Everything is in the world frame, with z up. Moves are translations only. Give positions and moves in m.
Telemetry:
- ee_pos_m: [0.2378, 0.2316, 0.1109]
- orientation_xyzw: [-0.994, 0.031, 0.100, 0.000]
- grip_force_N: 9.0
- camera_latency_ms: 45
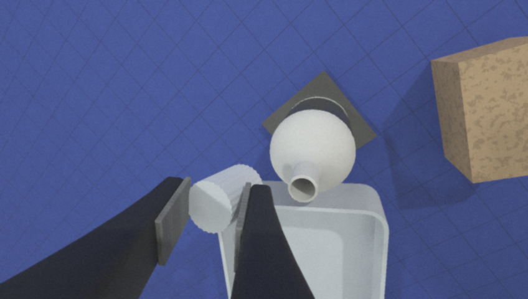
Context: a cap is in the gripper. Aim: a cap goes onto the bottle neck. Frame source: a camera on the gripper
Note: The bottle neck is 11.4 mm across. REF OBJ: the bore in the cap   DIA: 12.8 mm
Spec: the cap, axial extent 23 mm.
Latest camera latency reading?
45 ms
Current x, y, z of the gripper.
[0.2378, 0.2316, 0.1109]
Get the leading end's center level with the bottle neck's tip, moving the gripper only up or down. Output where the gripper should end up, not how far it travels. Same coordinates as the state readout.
[0.2378, 0.2316, 0.1078]
